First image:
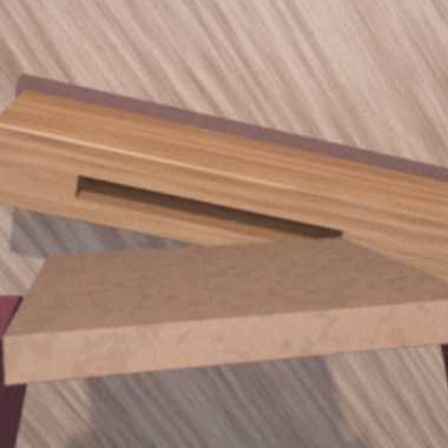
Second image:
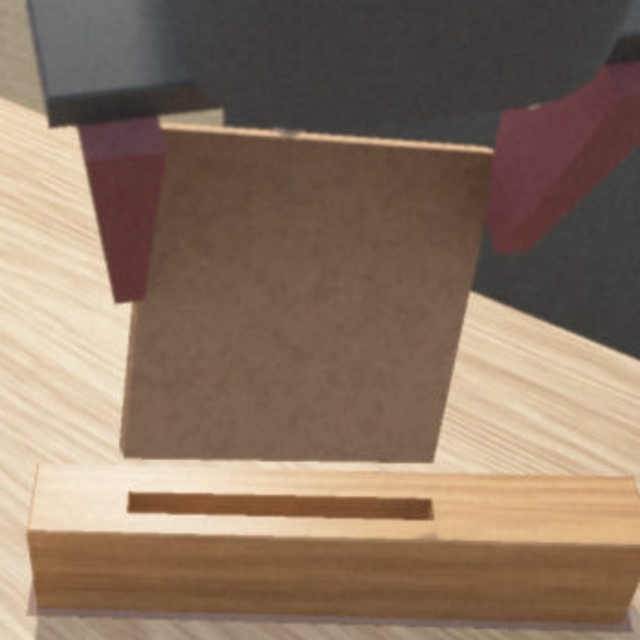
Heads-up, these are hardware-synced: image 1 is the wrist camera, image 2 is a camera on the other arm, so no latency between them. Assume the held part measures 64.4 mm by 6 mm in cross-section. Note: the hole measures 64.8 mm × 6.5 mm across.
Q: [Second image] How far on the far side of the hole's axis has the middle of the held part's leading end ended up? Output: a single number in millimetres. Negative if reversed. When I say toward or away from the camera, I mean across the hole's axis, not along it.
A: -2.5
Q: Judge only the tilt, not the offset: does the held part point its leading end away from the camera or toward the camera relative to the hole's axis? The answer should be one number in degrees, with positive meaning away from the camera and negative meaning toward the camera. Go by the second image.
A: -23
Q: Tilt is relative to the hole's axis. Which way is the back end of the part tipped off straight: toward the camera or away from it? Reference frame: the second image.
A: The back end is tipped away from the camera.
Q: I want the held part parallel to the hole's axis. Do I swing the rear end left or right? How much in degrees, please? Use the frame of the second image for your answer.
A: Left, 4°
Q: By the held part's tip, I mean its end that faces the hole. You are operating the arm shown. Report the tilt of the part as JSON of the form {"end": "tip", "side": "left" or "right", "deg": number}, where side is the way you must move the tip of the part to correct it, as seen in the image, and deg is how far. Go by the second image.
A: {"end": "tip", "side": "right", "deg": 4}
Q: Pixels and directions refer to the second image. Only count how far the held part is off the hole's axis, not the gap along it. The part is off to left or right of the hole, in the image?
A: Left
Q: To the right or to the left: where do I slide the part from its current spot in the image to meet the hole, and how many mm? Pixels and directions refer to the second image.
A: To the right, 0.9 mm
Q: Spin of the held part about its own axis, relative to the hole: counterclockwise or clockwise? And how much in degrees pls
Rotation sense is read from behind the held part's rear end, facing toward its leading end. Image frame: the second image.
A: Counterclockwise, 13°
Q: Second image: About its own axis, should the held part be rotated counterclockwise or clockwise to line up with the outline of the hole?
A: Clockwise
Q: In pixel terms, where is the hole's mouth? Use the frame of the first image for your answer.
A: (210, 215)
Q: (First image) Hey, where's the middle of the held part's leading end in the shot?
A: (200, 259)
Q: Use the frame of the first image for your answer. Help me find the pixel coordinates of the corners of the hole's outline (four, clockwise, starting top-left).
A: (78, 174), (344, 230), (336, 253), (74, 199)
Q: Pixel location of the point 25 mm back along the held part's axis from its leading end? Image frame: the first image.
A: (218, 282)
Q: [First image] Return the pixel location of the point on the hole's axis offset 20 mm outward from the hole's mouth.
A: (207, 258)
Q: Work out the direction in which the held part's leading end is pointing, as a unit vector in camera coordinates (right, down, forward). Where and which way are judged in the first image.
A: [-0.18, -0.04, 0.98]
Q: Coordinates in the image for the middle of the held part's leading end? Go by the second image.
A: (278, 456)
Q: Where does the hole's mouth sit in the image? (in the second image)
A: (279, 505)
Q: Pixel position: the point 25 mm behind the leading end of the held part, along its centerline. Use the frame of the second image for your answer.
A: (297, 334)
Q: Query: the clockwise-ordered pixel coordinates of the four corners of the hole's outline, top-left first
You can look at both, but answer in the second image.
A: (128, 491), (431, 498), (434, 520), (126, 513)
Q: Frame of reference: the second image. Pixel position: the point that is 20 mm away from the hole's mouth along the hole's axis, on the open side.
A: (285, 436)
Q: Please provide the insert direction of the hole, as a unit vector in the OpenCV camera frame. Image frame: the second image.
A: [0.02, 0.65, 0.76]
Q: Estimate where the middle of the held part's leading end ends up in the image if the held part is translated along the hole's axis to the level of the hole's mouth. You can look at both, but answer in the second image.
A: (274, 514)
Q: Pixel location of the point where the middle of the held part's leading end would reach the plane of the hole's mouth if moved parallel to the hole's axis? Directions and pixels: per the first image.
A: (204, 222)
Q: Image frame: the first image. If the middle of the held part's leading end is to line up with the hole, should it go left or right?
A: Right
